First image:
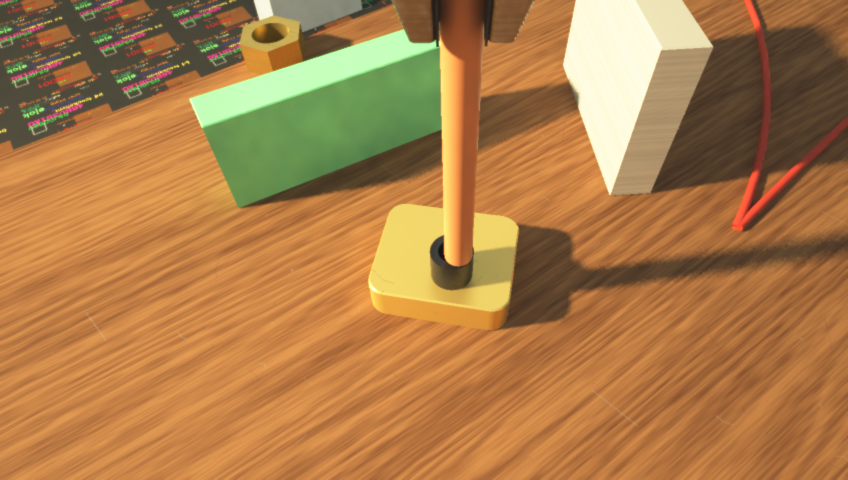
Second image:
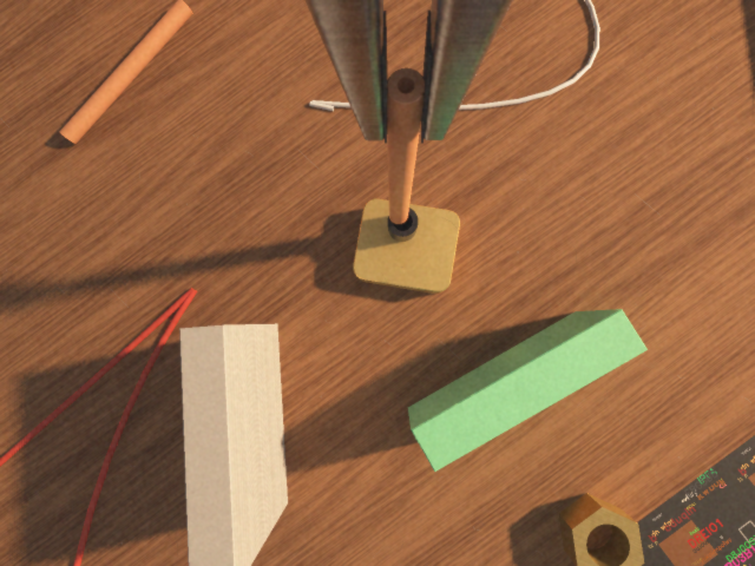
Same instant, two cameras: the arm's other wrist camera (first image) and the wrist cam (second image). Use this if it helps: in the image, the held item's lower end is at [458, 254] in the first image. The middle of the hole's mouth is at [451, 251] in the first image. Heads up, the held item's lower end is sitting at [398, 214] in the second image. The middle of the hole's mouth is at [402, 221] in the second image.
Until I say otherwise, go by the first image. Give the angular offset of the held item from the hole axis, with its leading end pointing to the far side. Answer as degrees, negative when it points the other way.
+2
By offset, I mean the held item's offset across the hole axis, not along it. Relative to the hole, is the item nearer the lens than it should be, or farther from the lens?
Nearer
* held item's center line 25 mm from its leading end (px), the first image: [459, 217]
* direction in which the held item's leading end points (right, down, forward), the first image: [0.04, 0.58, 0.81]
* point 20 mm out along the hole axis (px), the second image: [403, 212]
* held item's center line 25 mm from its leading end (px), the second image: [399, 201]
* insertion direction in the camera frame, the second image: [0.05, 0.08, 1.00]
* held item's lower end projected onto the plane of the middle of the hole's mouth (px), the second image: [398, 215]
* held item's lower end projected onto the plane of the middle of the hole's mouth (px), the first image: [458, 257]
